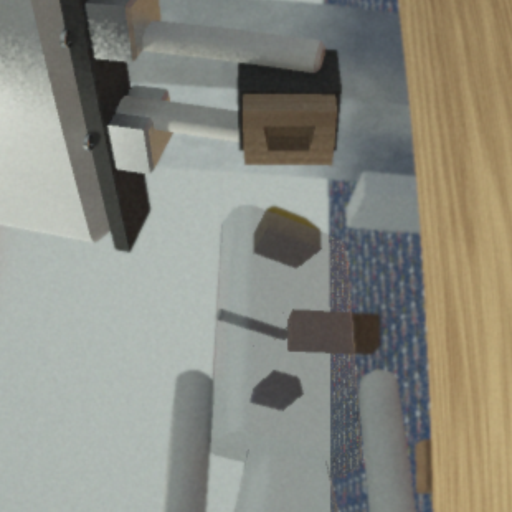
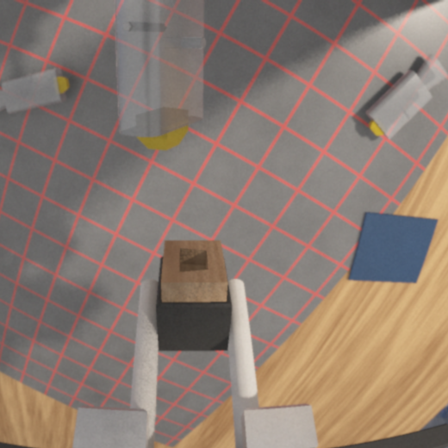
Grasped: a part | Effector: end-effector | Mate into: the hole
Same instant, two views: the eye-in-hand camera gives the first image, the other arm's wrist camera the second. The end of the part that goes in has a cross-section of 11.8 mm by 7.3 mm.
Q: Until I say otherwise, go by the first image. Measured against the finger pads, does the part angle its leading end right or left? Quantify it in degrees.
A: 0°
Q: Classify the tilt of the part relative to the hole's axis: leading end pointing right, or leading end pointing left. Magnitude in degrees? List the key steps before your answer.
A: Leading end at (284, 218)
50 mm back along its center line: (287, 456)
If it were straight, that would be at (287, 456)
The difference has a component of 0.0 px left
At about 6.48 px/mm, that's 0.0 / 6.48 = 0.0 mm
Its tail end leans asin(0.0 / 50) = 0° that way
=> 0°
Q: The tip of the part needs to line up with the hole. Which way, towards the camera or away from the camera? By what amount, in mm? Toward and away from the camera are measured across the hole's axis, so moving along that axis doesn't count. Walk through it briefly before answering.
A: The first image: leading end at (284, 218), hole at (289, 138)
The second image: leading end at (164, 146), hole at (193, 259)
Let g be the gap along the axis, d the offset away from the first image's camera, and s the offset to the right in the first image
s ≈ -1.3 mm
In the first image it looks 15.4 mm out along the axis: 0.65 g + 0.76 d = 15.4
In the second image it looks -7.1 mm across the axis (right is positive): 1.0 d - 0.07 s = -7.1
Solving: g = 32.1 mm, d = -7.2 mm
=> 7.2 mm away
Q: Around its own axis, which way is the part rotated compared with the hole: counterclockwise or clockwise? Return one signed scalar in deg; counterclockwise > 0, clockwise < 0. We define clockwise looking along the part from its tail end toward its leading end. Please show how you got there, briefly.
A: Across its leading end, its midline runs from (268, 212) to (299, 224)
Matched to the hole, that would run from (266, 218) to (302, 218)
So it's rolled about 29° clockwise
=> -29
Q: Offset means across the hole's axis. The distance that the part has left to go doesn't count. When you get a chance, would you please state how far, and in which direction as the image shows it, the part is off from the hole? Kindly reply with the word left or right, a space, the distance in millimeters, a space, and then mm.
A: left 1.3 mm
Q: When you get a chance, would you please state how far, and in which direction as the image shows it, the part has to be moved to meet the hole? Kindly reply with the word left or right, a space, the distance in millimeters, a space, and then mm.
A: right 1.3 mm
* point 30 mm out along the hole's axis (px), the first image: (291, 234)
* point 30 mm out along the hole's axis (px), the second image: (195, 153)
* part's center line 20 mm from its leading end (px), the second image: (163, 60)
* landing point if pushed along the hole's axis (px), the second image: (167, 262)
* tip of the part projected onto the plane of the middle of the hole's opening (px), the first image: (282, 114)
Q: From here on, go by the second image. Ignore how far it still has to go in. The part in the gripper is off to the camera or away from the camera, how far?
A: To the camera, 1.5 mm.
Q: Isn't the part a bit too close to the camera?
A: Yes
